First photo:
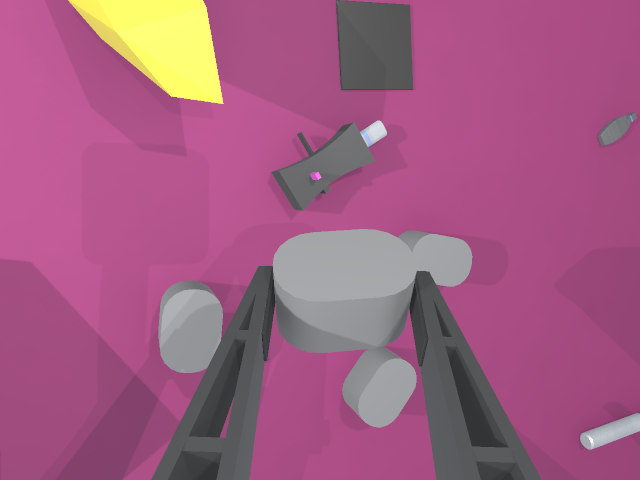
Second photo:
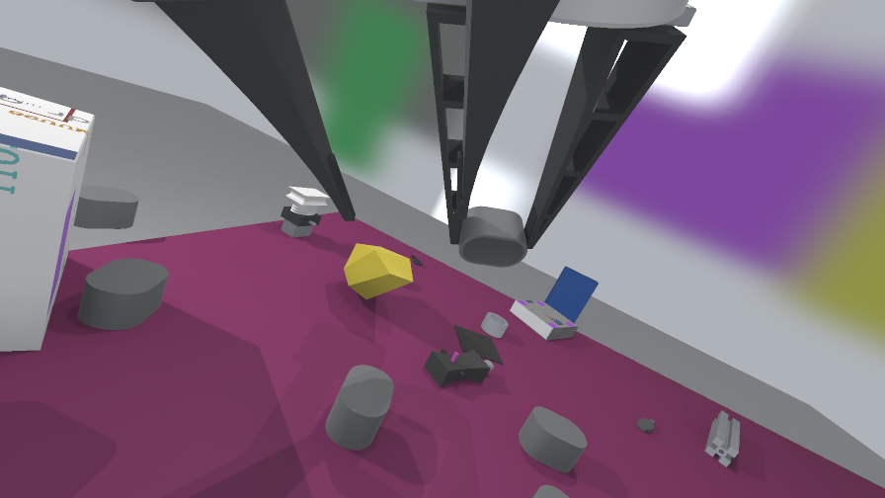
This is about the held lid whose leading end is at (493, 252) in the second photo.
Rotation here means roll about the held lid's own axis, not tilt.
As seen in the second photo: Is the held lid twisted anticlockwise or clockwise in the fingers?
clockwise
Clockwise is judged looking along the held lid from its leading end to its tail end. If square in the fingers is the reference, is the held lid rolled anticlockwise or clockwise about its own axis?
clockwise
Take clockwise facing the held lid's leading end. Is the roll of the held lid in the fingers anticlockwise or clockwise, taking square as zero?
clockwise
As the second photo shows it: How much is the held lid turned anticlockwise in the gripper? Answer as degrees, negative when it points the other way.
-8
